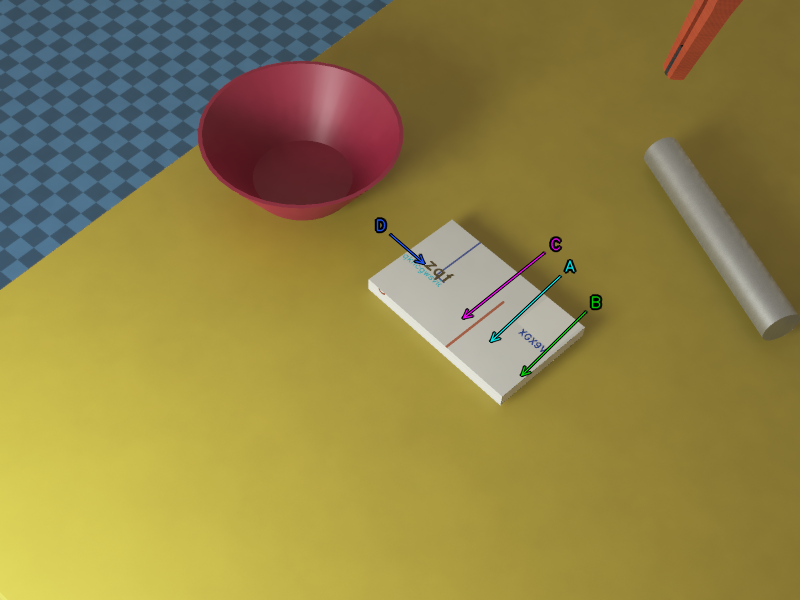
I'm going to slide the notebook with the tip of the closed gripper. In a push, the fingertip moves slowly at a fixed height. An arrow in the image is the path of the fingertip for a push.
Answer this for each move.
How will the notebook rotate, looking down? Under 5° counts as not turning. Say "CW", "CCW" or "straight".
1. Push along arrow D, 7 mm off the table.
straight
